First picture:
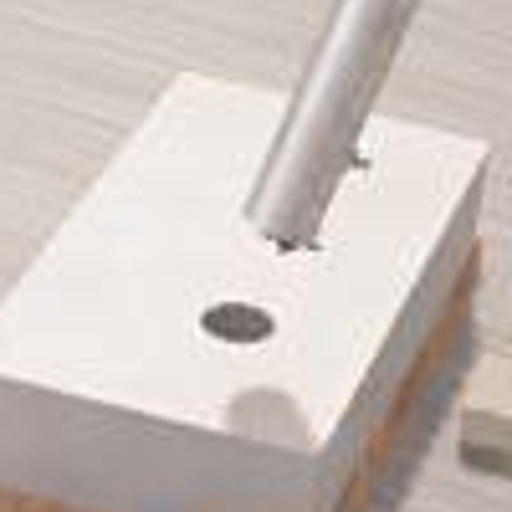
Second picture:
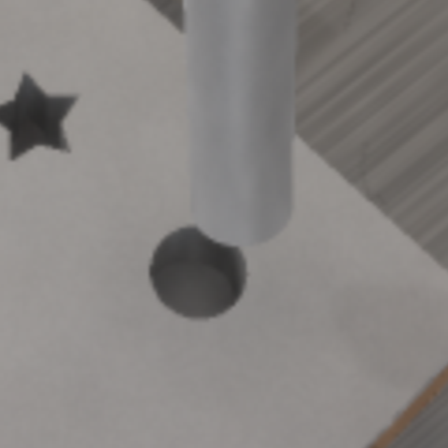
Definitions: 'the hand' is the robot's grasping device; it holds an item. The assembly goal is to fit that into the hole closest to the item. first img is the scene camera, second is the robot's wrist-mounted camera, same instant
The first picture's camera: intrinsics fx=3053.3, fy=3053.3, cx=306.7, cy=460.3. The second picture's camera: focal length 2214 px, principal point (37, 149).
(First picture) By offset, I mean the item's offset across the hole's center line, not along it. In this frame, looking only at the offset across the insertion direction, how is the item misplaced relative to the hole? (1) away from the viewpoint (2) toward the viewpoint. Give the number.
2

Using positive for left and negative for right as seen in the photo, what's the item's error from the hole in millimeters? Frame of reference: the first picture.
-3.8 mm

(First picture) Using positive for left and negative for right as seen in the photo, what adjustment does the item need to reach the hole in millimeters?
+3.8 mm

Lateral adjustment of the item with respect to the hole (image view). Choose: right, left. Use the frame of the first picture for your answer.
Left

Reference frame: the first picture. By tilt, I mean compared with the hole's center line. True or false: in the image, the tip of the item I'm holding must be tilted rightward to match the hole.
True

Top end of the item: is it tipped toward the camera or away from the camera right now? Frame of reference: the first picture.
away
